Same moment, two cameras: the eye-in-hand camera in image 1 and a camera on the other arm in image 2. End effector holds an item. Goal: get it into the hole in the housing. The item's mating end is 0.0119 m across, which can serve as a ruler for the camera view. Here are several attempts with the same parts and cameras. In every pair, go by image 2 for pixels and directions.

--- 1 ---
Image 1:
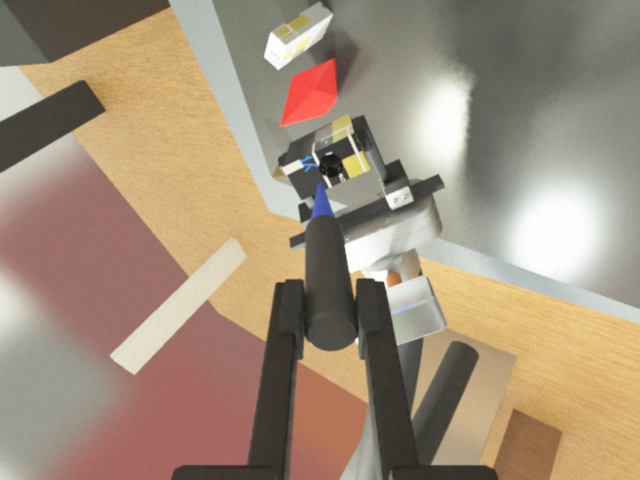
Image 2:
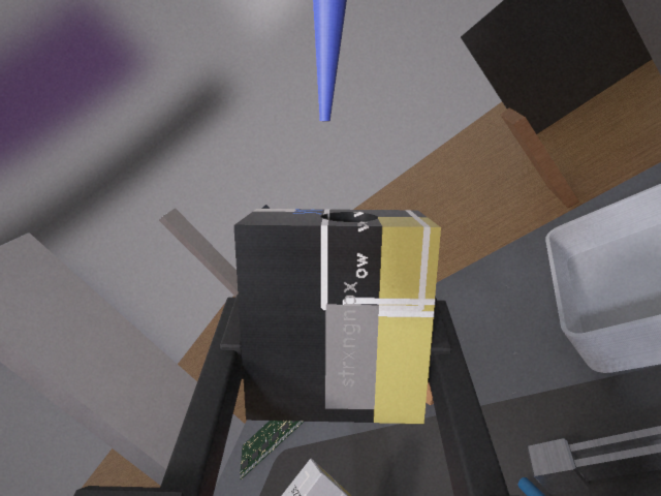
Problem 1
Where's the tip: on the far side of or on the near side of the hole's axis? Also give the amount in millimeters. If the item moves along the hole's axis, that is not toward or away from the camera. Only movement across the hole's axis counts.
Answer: 1 mm to the far side

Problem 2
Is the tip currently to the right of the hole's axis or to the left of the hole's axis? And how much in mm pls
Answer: 6 mm left

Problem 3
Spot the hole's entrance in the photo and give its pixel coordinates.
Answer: x=349, y=216

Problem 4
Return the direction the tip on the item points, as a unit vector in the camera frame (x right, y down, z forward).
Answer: [-0.05, 0.96, 0.27]

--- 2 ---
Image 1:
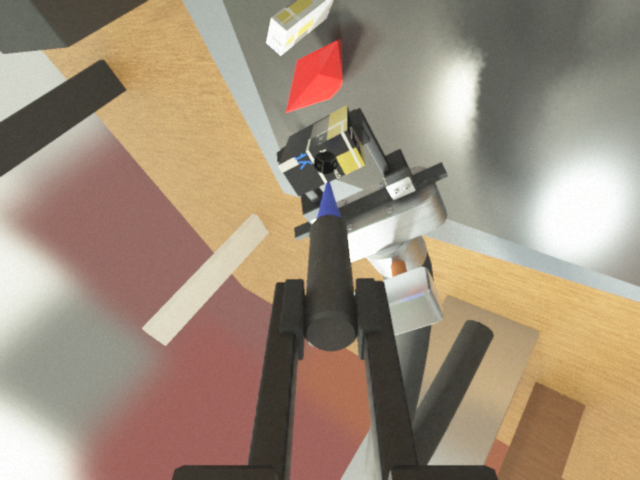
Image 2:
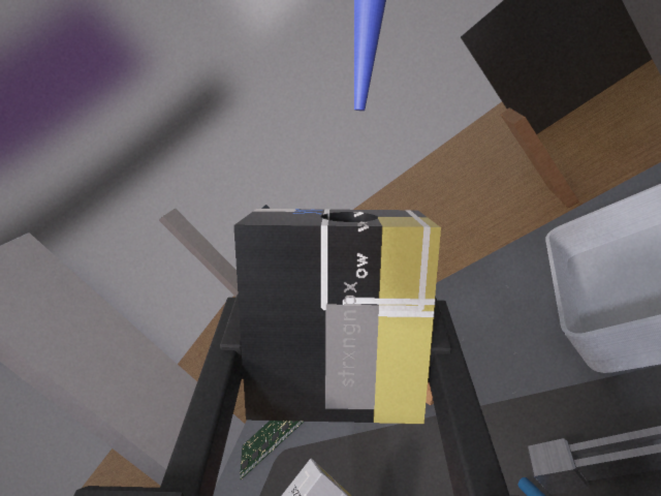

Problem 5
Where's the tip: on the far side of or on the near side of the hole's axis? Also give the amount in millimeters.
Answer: 2 mm to the near side

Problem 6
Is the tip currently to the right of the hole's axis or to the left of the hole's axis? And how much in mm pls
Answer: 2 mm right

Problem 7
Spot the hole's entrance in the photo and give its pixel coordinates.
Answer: x=349, y=216

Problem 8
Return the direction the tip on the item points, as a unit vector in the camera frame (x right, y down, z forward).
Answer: [-0.08, 0.97, 0.22]

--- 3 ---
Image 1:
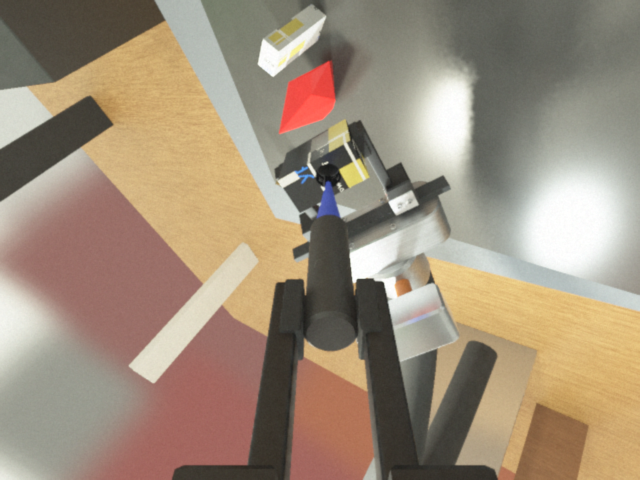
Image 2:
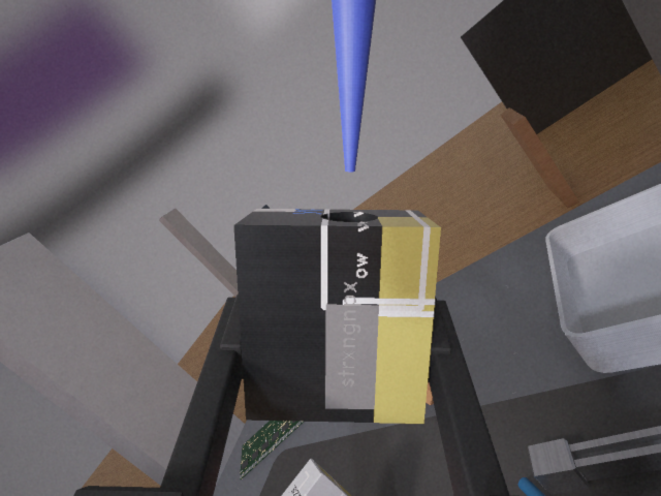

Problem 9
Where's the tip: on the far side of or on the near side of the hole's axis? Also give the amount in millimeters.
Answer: 0 mm

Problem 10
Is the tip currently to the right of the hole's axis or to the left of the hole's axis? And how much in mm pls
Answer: 0 mm

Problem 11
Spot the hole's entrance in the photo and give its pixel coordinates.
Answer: x=349, y=216

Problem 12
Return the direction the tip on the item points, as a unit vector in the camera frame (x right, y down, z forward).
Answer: [-0.01, 0.97, 0.26]

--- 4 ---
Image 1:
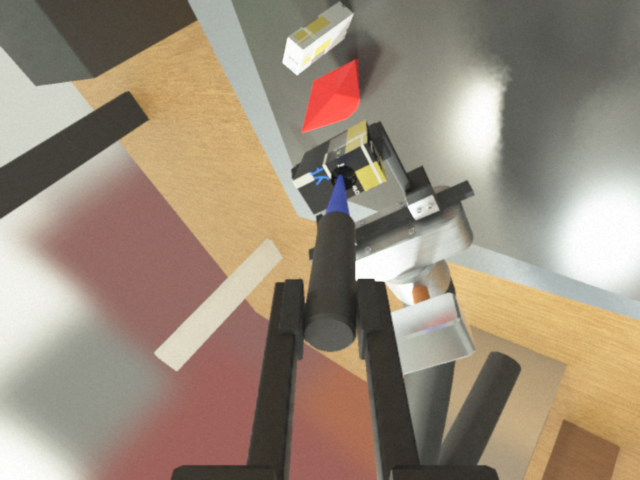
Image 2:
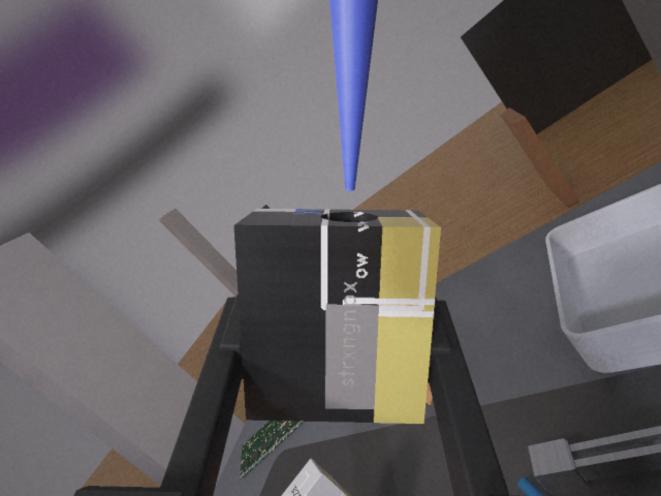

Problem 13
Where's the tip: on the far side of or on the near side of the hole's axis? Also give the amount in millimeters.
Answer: 3 mm to the far side

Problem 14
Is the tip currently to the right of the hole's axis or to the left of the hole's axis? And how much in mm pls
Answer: 0 mm

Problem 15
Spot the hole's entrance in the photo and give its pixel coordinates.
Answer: x=349, y=216

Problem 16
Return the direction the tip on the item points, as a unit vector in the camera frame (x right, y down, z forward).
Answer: [0.00, 0.95, 0.30]
